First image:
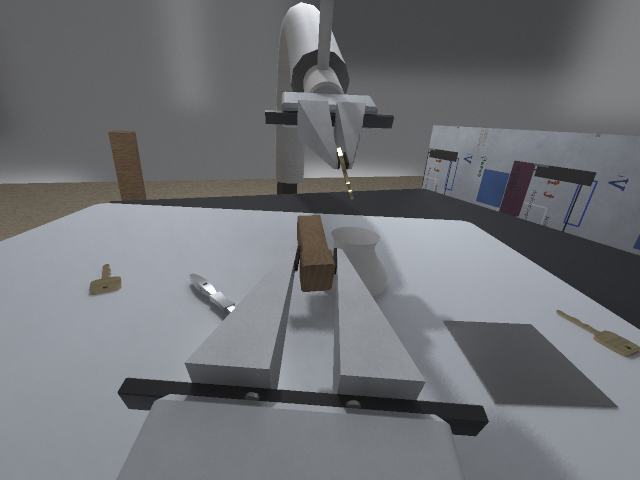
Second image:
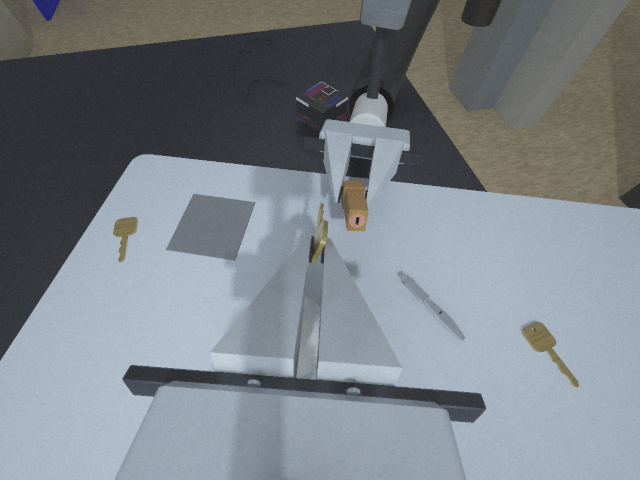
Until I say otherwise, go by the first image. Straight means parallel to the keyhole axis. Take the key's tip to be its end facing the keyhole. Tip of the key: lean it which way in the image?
Right
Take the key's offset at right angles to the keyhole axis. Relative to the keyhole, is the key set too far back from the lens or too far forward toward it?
Too far forward toward the lens, 8 mm.
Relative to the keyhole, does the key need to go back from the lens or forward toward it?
Back from the lens, 8 mm.
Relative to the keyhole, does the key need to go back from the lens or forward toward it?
Back from the lens, 8 mm.
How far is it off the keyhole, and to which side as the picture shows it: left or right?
33 mm to the right
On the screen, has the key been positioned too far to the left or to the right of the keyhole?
It has been positioned too far to the right.
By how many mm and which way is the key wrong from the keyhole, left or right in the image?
33 mm right
